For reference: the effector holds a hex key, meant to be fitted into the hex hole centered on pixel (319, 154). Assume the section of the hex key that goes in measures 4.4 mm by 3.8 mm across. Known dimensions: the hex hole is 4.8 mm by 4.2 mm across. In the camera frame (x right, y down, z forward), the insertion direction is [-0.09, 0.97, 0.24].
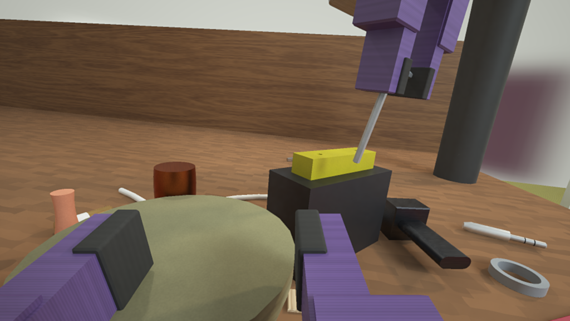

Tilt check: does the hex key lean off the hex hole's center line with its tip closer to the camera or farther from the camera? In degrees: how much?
farther, 3°

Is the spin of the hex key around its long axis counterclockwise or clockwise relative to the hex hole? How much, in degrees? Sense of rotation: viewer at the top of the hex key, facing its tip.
Can't tell exactly from this view: somewhere between 39° clockwise and 27° counterclockwise. I'd look again from closer, or from another side.

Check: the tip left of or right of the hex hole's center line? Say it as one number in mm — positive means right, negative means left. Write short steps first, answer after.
Tip at (355, 162), hex hole at (319, 154)
Gap along the axis ≈ 2.7 mm
Pushed straight in, it lands at (355, 166)
Its miss has a component of 36.4 px right
Scale that way ≈ 1.43 px/mm
Offset = 36.4 / 1.43 = 25.5 mm
=> 25.5

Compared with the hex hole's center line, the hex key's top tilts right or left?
right
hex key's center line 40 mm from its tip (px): (380, 101)
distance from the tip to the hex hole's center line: 35.3 mm
